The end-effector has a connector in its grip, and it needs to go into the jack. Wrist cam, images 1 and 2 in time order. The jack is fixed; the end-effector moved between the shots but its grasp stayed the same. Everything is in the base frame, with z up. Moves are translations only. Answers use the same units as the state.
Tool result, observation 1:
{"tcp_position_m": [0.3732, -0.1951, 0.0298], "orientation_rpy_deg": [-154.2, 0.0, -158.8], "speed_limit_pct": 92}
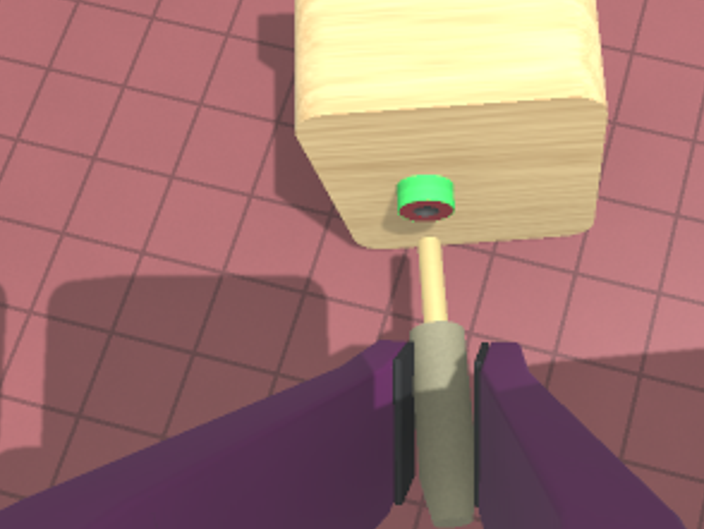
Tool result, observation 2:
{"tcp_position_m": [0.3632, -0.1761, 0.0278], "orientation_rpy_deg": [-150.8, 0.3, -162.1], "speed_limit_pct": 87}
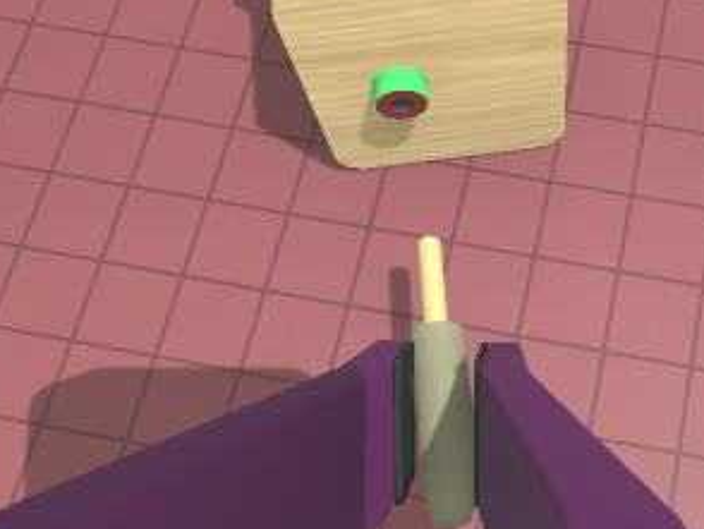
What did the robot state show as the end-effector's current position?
[0.3632, -0.1761, 0.0278]

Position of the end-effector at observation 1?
[0.3732, -0.1951, 0.0298]

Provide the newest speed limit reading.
87%
